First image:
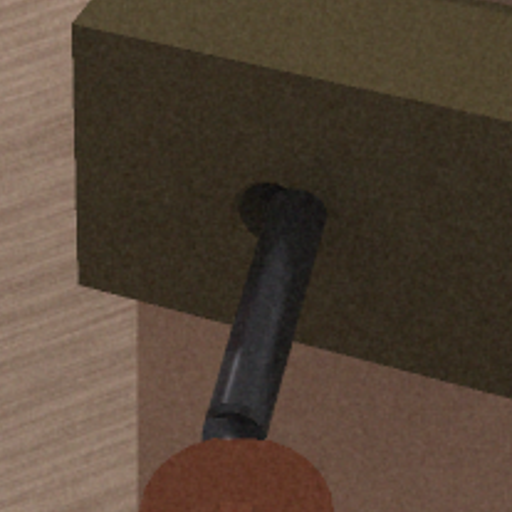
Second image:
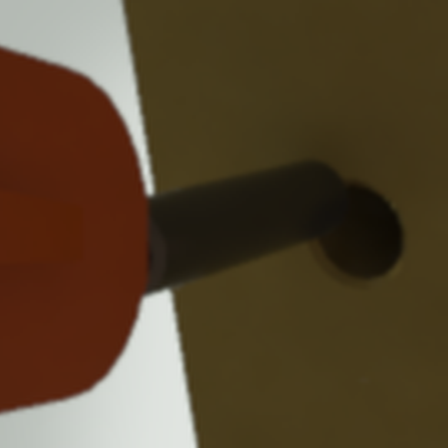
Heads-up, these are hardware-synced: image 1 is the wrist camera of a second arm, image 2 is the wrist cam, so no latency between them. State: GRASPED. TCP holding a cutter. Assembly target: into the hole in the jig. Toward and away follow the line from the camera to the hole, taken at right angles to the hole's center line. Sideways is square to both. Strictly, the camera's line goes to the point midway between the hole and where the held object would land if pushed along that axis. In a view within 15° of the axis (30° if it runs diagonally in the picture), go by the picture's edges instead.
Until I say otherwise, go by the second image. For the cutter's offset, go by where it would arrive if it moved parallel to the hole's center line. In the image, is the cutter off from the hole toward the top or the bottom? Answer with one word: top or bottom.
top

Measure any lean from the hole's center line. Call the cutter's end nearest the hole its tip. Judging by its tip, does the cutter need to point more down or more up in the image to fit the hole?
up

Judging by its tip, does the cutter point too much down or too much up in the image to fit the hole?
down

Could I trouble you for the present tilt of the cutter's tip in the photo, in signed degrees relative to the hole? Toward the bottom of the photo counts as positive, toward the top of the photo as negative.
+4°

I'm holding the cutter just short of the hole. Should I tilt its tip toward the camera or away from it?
Toward the camera.

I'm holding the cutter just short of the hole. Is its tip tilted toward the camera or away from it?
Away from the camera.

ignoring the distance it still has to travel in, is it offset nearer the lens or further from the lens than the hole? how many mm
further from the lens, 1.3 mm

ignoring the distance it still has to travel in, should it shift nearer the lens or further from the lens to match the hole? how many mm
nearer the lens, 1.3 mm
